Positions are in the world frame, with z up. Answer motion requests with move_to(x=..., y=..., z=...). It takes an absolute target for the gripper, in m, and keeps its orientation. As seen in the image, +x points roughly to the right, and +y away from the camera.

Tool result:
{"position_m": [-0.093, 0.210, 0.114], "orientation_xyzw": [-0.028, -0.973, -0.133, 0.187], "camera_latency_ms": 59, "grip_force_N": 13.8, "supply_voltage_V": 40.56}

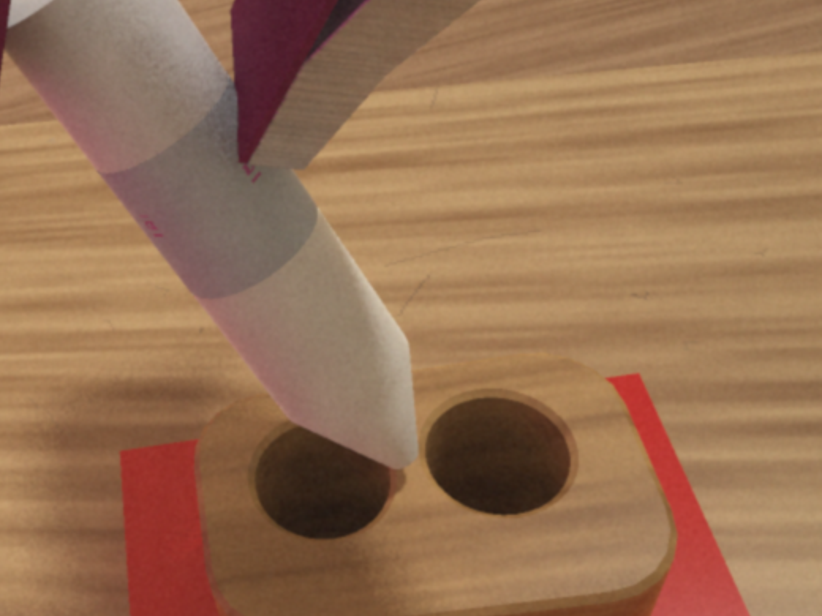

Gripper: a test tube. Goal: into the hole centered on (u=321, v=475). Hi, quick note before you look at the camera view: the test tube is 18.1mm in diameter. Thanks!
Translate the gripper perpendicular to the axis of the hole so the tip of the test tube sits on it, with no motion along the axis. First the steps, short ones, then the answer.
Now at [-0.093, 0.210, 0.114]
Move by [-0.011, 0.001, 0.000]
x: -0.093 - 0.011 = -0.104
y: 0.210 + 0.001 = 0.211
z: 0.114 + 0.000 = 0.114
Final answer: move_to(x=-0.104, y=0.211, z=0.114)
